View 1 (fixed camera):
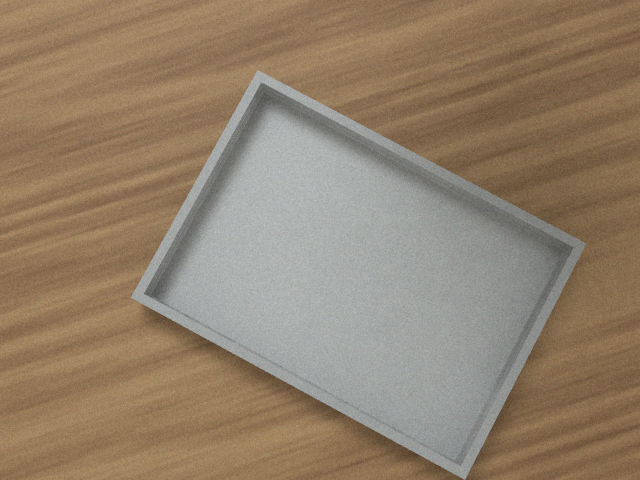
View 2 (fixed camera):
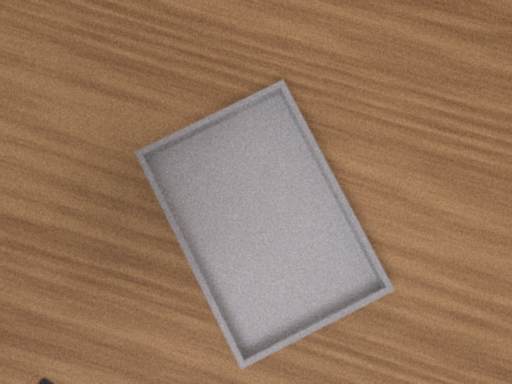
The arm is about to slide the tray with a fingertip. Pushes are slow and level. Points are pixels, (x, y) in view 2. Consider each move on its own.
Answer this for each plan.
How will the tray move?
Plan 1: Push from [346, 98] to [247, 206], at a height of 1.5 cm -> It slides, and turns counterclockwise by about 25° (seen from above).
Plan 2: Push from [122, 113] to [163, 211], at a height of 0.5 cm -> It slides, and turns counterclockwise by about 20° (seen from above).
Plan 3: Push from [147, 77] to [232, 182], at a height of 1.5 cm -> It slides along with almost no turn.
